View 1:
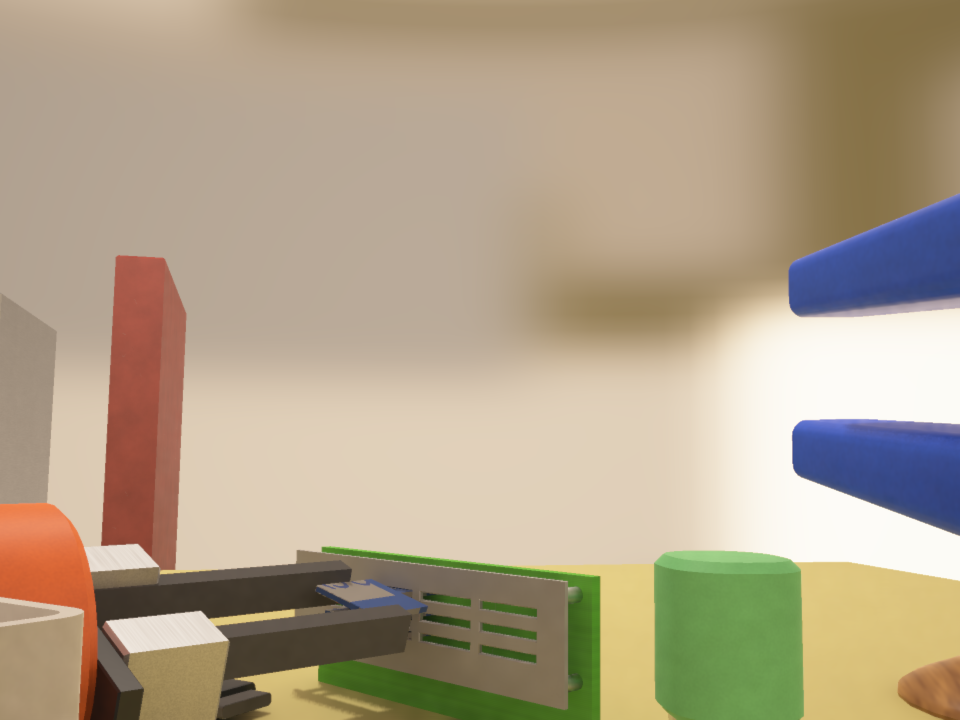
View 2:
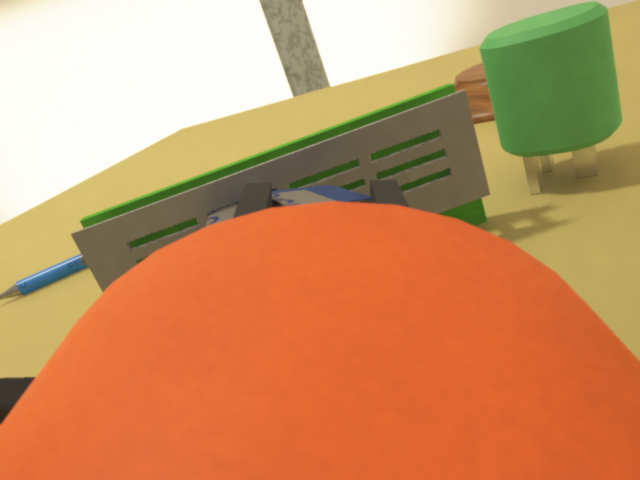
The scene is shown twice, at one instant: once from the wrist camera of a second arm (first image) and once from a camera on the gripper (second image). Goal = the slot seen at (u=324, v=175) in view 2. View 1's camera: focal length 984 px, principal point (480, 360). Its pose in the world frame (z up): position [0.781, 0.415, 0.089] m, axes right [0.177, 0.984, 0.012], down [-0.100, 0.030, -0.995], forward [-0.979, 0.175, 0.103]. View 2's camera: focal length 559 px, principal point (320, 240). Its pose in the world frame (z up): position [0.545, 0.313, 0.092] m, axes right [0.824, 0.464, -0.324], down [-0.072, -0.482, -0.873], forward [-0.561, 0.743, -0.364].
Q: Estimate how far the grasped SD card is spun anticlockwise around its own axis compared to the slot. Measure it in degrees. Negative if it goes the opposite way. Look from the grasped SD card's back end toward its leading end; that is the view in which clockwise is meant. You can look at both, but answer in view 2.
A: -18
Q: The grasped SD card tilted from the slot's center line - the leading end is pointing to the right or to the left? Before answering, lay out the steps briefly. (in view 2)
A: Leading end at (294, 191)
20 mm back along its center line: (317, 200)
If it were straight, that would be at (299, 210)
The difference has a component of 20.8 px to the right
At about 3.52 px/mm, that's 20.8 / 3.52 = 5.9 mm
Its back end leans asin(5.9 / 20) = 17° that way, so its leading end points to the left
Answer: left
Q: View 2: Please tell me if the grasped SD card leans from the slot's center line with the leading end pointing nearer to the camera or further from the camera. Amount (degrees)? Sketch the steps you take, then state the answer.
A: Leading end at (294, 191)
20 mm back along its center line: (317, 200)
If it were straight, that would be at (299, 210)
The difference has a component of 2.7 px nearer to the camera
At about 3.37 px/mm, that's 2.7 / 3.37 = 0.8 mm
Its back end leans asin(0.8 / 20) = 2° that way, so its leading end points further from the camera
Answer: 2 degrees further
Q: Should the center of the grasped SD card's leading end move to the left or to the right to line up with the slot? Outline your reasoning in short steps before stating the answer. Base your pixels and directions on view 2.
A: Leading end at (294, 191), slot at (324, 175)
Gap along the axis ≈ 11.1 mm
Pushed straight in, it lands at (292, 182)
Its miss has a component of 32.2 px to the left
Scale that way ≈ 2.98 px/mm
Offset = 32.2 / 2.98 = 10.8 mm
Answer: right
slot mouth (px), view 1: (444, 599)
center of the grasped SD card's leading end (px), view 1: (398, 595)
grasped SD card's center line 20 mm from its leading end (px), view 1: (366, 600)
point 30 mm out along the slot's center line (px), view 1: (376, 608)
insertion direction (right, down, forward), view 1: [0.70, 0.08, 0.71]
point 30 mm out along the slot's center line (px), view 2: (336, 200)
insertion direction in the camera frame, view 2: [-0.10, -0.35, 0.93]
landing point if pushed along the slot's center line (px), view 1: (422, 592)
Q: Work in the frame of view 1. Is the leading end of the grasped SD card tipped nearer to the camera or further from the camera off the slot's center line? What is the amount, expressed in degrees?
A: 17 degrees further
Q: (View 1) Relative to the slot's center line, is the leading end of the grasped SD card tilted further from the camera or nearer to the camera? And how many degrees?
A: 17 degrees further
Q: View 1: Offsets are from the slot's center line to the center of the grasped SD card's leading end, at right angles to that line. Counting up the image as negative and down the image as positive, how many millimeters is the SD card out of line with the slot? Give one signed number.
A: -3.3 mm
